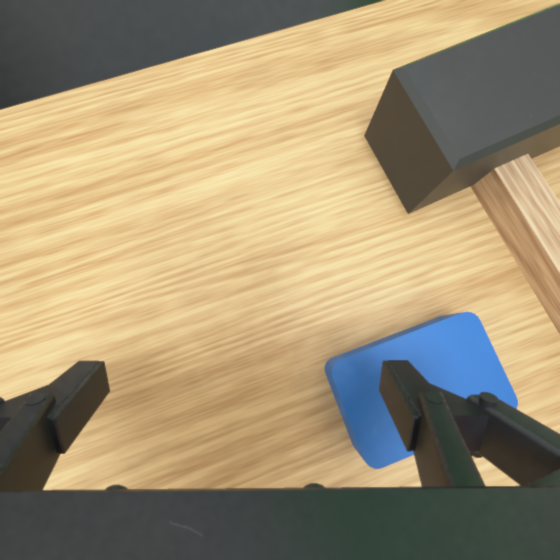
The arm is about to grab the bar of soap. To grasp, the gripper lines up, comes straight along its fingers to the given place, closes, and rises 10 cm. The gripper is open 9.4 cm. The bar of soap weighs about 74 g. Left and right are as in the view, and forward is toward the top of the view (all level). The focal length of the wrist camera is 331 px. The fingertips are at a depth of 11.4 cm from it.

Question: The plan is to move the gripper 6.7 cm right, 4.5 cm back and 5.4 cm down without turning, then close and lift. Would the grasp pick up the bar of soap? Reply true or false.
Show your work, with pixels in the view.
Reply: Open fingertips: [293, 462] and [486, 460]
Their height above the table: 1.3 cm
Way in: clear.
The fingers overlap it by 0.9 cm from their tips.
They meet a corner or a slope.
That's too steep for friction to hold.
Answer: false

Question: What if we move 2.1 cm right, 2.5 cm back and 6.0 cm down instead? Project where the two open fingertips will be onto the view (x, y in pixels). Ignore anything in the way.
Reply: [202, 415] and [386, 414]
